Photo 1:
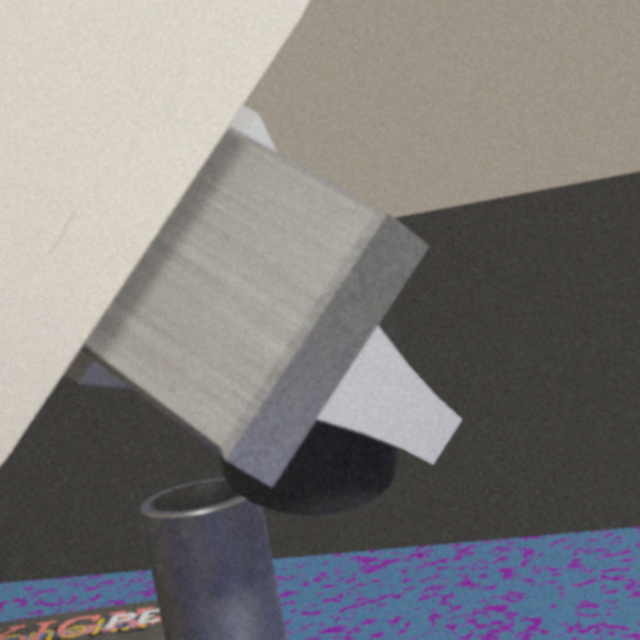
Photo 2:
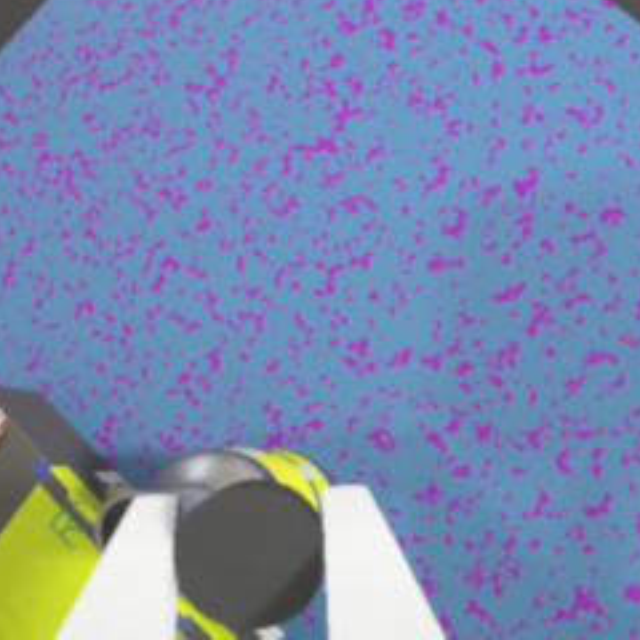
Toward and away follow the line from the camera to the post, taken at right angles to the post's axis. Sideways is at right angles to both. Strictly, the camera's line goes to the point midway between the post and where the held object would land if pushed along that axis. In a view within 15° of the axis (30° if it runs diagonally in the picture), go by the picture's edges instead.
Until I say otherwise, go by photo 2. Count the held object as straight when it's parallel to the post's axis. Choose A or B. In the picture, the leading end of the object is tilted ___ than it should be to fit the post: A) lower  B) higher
B
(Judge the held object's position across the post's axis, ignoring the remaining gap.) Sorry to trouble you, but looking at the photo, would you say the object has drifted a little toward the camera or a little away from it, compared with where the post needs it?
toward
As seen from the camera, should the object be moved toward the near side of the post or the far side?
far
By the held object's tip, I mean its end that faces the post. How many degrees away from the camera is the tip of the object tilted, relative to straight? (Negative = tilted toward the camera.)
21.3°
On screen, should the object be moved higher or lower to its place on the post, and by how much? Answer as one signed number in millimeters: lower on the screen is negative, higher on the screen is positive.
+3.6 mm
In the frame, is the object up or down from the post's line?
It's down from the line in the frame.
